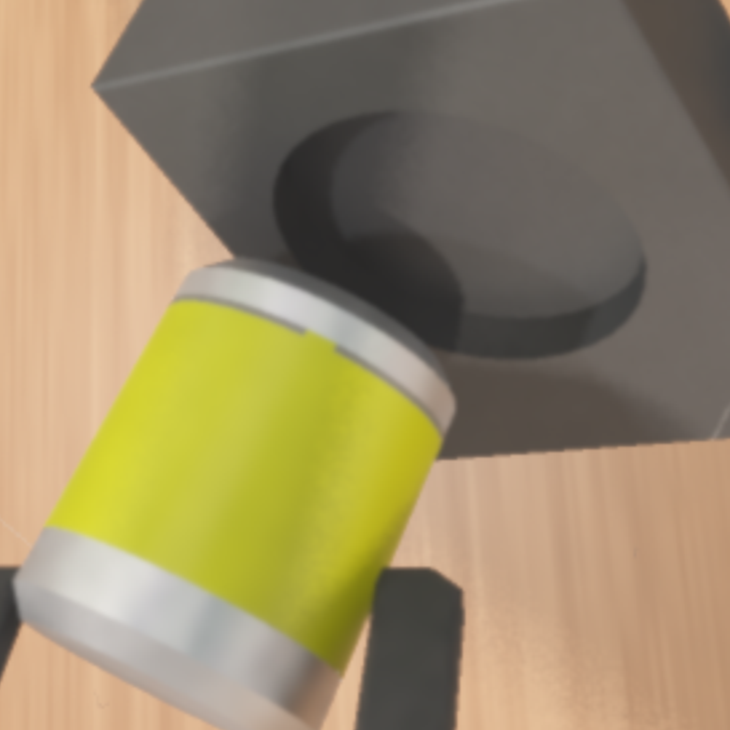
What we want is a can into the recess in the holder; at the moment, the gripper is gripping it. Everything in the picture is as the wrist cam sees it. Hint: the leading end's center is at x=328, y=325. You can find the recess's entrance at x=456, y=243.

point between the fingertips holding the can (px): x=203, y=581
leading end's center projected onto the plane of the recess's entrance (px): x=347, y=272
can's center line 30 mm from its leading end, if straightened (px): x=198, y=679

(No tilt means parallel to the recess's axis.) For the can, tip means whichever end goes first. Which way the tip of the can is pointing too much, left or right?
It points too much to the right.

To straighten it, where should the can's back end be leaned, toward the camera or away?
It should be leaned toward the camera.

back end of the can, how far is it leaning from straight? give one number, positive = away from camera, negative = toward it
+15°

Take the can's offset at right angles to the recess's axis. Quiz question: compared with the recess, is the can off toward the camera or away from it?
Away from it

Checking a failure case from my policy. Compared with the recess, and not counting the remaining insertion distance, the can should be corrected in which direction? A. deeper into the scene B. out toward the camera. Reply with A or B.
B
